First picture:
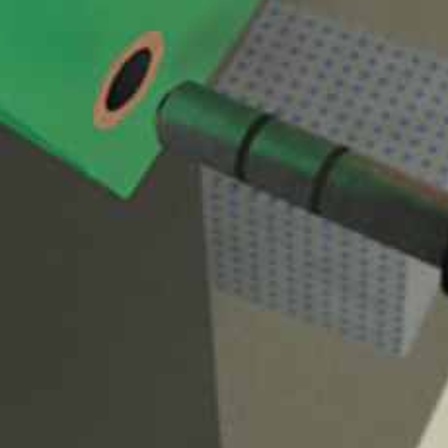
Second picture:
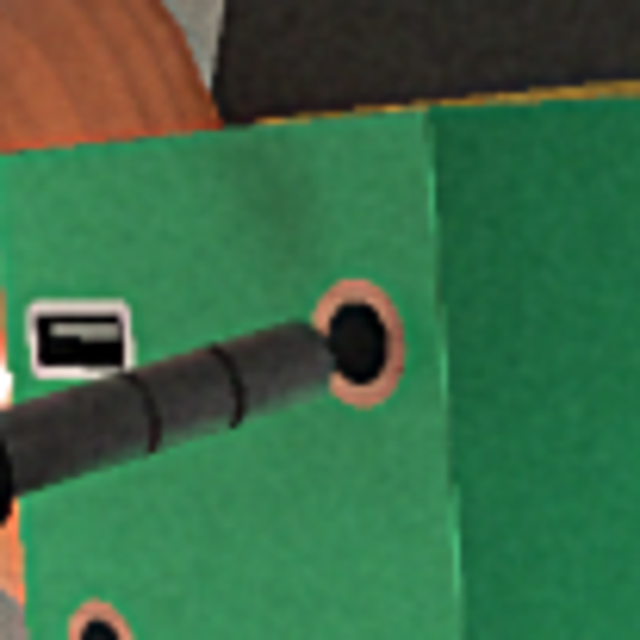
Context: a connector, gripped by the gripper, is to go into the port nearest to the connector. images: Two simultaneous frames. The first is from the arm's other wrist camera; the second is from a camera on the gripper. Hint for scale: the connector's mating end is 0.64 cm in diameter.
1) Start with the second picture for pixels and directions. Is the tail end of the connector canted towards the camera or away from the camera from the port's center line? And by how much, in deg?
away, 7 degrees
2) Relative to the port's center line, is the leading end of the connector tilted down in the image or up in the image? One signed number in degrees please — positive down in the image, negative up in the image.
-8
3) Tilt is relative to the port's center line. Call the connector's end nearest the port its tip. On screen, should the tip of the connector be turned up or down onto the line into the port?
down
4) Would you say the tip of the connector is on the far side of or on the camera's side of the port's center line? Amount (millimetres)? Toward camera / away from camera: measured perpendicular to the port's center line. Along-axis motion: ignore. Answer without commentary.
camera's side, 0.4 mm
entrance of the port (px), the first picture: (128, 79)
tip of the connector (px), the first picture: (169, 110)
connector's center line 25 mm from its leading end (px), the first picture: (417, 218)
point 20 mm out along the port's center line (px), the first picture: (317, 194)
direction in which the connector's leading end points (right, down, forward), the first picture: [-0.88, -0.35, 0.32]
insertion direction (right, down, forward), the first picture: [-0.85, -0.49, 0.20]
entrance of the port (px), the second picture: (357, 342)
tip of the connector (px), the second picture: (315, 356)
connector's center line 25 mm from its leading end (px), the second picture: (36, 444)
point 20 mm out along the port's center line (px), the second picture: (156, 368)
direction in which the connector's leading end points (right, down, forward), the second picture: [0.88, -0.23, 0.42]
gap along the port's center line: 4.9 mm
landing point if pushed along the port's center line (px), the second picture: (362, 350)
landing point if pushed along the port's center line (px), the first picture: (123, 82)
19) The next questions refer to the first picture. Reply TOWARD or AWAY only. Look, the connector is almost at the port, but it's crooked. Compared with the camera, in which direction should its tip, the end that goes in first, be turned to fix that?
TOWARD
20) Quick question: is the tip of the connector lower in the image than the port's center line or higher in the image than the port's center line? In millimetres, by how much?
lower, 0.4 mm
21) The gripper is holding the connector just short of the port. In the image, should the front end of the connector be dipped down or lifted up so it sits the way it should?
up
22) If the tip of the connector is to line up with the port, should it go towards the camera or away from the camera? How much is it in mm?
away, 0.6 mm
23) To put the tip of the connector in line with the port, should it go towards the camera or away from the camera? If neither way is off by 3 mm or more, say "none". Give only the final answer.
none
